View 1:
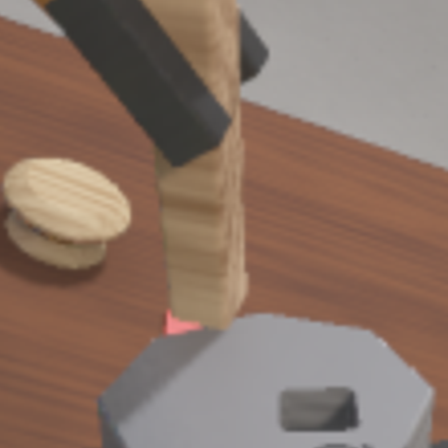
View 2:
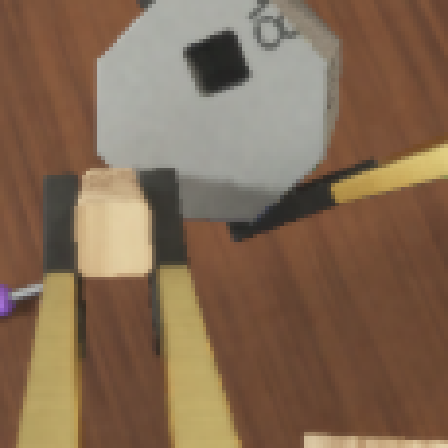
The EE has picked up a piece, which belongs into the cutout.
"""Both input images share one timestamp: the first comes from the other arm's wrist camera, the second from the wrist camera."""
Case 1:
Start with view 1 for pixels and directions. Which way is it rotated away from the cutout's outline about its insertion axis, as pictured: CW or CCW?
CW
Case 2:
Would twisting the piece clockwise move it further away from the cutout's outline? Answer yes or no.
Yes
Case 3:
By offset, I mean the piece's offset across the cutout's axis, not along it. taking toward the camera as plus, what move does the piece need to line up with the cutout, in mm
+25 mm
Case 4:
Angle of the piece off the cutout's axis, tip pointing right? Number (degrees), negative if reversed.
0
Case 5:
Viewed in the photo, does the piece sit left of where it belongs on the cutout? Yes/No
Yes
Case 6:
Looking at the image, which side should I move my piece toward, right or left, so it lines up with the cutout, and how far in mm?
Right, 13 mm
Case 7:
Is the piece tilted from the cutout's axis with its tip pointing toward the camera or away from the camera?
away
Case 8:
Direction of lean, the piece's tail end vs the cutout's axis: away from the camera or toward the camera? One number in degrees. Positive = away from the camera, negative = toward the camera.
-15
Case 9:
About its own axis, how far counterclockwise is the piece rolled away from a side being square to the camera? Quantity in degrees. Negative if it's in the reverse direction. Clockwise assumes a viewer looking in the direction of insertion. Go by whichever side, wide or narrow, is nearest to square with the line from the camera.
-22
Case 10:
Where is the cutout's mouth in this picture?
(318, 409)
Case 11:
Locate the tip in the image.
(208, 303)
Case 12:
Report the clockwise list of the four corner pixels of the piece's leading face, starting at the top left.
(189, 277), (248, 288), (228, 330), (168, 318)
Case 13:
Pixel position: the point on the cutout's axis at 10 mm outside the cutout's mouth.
(319, 334)
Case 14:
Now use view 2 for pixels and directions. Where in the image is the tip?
(110, 193)
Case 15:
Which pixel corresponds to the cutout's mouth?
(216, 64)
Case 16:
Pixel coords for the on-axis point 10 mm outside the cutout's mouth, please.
(207, 69)
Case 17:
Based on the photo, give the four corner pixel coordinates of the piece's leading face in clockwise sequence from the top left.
(84, 170), (134, 166), (137, 216), (87, 219)
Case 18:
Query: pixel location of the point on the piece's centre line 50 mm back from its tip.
(113, 230)
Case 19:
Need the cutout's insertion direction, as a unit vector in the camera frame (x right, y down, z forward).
[0.31, -0.23, 0.92]
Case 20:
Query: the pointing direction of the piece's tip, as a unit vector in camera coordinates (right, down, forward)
[0.06, -0.13, 0.99]
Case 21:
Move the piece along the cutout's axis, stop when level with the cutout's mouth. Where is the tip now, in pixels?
(112, 191)
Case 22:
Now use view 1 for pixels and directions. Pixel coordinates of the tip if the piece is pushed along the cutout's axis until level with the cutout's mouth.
(209, 312)
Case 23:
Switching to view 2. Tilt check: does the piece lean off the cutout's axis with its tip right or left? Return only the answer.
left
